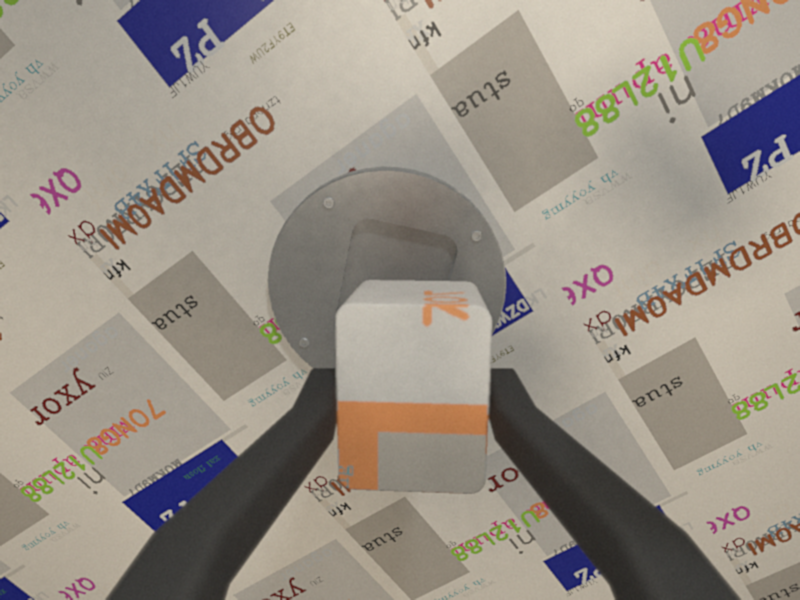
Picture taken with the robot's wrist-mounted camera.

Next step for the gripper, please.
Tilt the grasped workpiece's back end 3° right and 11° farther from the camera, pivoting on its leading end. Roll it 13° clockwise, as seen from its back end. Shift the grasped workpiece 9.3 mm left. Then slide it straight in.
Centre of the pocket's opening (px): (394, 289)
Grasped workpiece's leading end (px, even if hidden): (417, 356)
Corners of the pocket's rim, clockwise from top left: (355, 215), (461, 238), (429, 356), (331, 336)
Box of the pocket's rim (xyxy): [331, 215, 461, 356]
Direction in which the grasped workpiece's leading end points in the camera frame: [0.06, -0.19, 0.98]
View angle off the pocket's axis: 20°
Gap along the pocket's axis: 72.3 mm
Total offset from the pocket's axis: 9.3 mm
